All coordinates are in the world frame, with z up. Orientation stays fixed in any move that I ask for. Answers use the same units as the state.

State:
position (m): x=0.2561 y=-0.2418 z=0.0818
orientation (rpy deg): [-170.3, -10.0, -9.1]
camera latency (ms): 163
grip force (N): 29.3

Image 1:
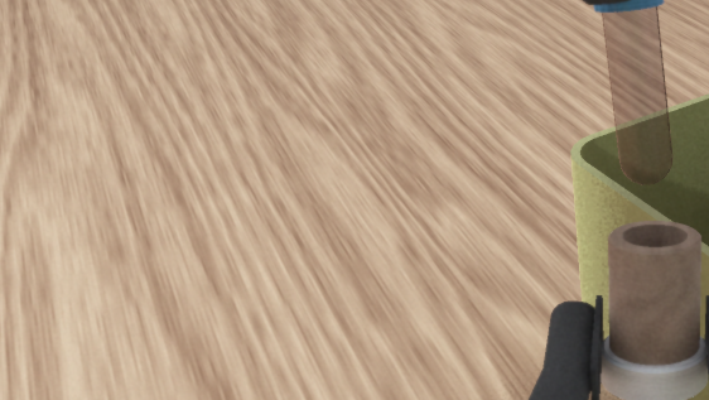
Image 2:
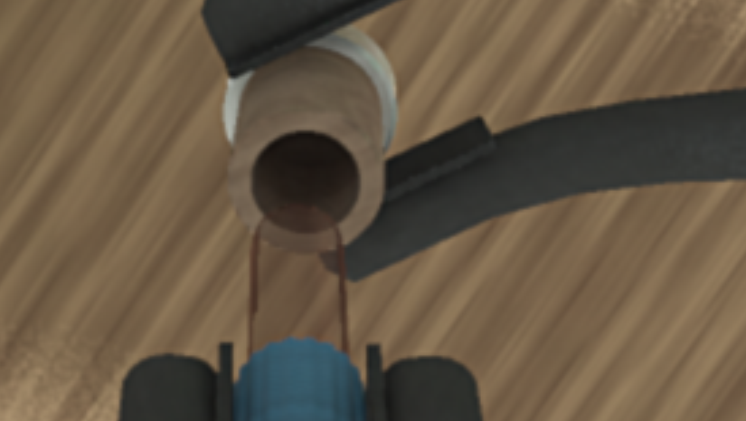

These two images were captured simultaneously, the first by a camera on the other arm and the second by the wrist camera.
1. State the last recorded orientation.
[-170.3, -10.0, -9.1]
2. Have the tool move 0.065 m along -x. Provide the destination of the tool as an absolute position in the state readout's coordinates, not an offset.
x=0.1911 y=-0.2418 z=0.0818
